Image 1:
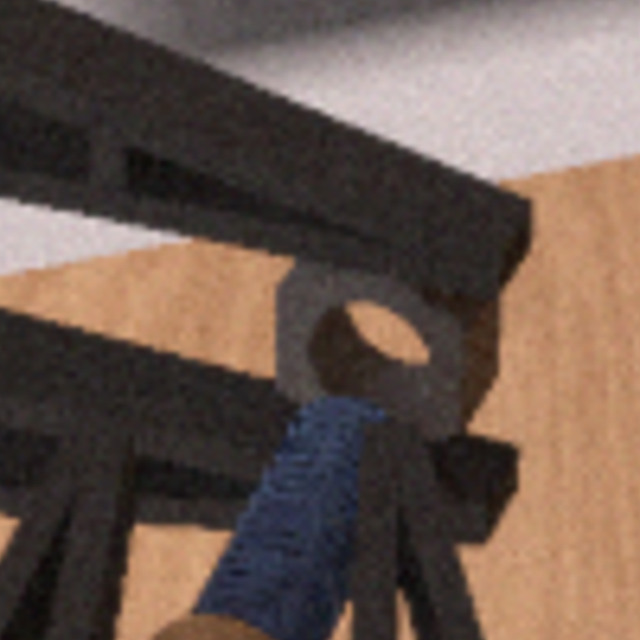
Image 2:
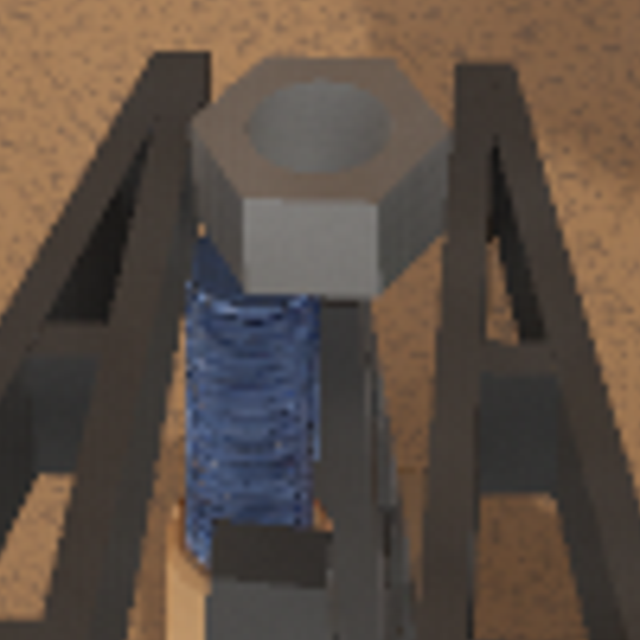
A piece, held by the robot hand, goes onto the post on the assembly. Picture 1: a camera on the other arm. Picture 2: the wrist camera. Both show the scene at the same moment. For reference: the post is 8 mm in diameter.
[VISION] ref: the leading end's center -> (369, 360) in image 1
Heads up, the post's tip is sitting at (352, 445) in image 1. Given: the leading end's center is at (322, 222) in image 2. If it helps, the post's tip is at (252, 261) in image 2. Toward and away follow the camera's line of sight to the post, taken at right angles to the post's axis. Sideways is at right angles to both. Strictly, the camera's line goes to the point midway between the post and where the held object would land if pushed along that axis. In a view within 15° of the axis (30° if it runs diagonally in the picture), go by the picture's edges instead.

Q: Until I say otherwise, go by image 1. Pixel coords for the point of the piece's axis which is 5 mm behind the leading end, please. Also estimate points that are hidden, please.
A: (396, 320)

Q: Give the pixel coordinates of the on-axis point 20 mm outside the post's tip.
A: (441, 269)

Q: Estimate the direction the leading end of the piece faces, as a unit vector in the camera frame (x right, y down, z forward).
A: [-0.36, 0.35, -0.86]

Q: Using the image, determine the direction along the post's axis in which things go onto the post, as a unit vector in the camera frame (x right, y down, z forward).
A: [-0.30, 0.40, -0.86]

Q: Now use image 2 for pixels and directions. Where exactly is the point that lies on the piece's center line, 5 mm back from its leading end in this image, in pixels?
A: (320, 152)

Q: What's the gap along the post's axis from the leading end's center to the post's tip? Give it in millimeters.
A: 3.4 mm

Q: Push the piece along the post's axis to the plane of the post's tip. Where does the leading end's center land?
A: (321, 267)

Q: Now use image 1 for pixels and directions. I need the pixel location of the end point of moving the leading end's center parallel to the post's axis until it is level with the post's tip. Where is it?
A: (352, 392)

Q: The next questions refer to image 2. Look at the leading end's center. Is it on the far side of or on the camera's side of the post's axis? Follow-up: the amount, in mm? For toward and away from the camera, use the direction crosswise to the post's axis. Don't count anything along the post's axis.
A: 0.3 mm to the camera's side

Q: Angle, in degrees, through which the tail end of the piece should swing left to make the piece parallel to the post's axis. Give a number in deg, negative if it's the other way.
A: -2

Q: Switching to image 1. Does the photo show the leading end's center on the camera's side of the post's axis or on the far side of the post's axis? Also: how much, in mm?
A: 3.7 mm to the camera's side
